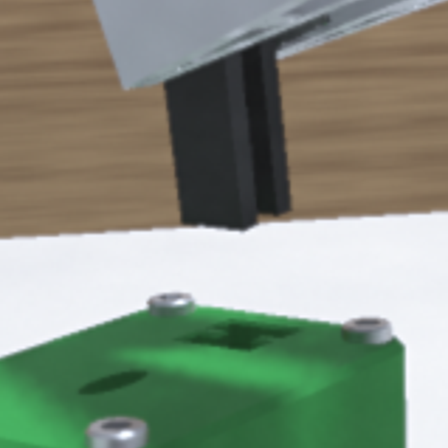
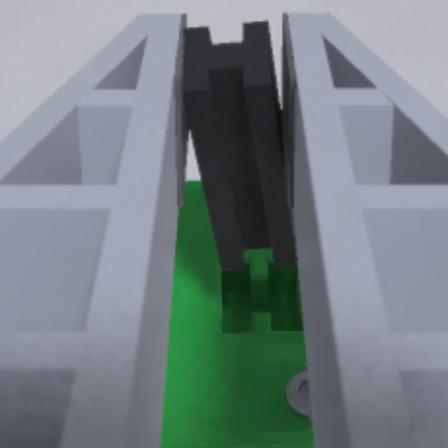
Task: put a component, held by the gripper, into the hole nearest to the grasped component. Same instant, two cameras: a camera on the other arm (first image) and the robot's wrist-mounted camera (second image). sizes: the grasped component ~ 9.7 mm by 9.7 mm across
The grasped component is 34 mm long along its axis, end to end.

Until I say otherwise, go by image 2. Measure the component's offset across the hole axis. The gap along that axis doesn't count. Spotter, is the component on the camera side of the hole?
Yes
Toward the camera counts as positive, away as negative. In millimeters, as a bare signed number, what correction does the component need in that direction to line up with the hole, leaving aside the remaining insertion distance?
-0.8
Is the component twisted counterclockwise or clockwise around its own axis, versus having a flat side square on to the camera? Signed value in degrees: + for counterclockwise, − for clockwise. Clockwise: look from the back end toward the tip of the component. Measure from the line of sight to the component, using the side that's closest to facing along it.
-8
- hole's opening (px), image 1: (239, 334)
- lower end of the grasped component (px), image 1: (237, 217)
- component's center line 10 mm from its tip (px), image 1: (227, 136)
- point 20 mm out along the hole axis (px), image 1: (230, 174)
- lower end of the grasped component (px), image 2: (259, 236)
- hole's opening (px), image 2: (260, 294)
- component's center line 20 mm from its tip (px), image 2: (240, 138)
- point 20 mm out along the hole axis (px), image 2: (258, 207)
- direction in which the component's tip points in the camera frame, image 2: [0.14, 0.74, 0.66]
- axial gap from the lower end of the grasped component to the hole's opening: 14.8 mm
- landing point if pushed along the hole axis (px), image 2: (260, 299)
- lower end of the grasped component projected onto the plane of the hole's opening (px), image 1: (243, 335)
